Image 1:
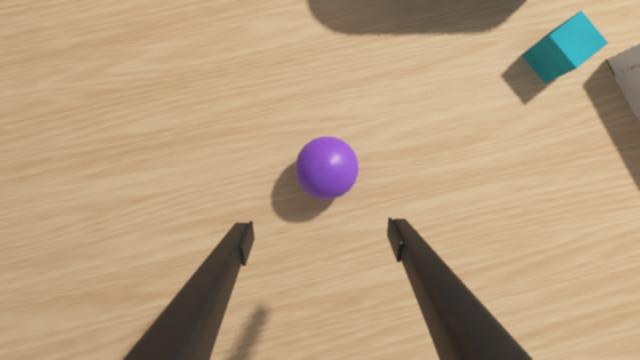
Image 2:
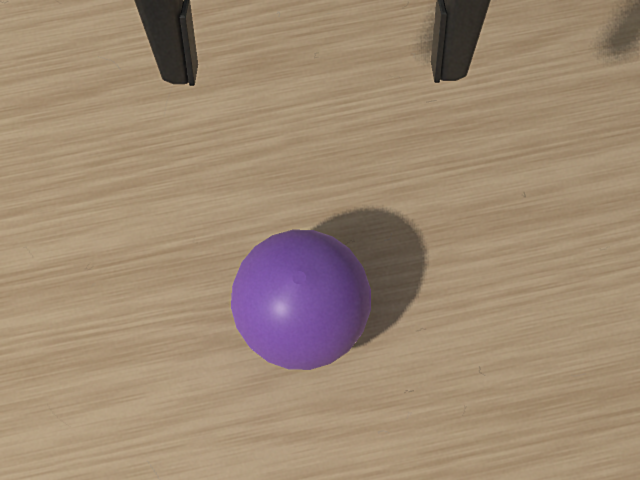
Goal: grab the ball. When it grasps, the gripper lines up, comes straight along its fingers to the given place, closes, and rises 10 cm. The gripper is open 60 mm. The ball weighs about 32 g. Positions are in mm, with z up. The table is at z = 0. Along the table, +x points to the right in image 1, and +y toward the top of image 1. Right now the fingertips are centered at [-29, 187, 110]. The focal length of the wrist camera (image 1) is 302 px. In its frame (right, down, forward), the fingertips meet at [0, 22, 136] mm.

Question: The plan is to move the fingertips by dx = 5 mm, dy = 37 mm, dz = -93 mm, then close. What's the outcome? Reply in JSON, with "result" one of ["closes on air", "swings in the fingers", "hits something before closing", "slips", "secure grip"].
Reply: {"result": "secure grip"}
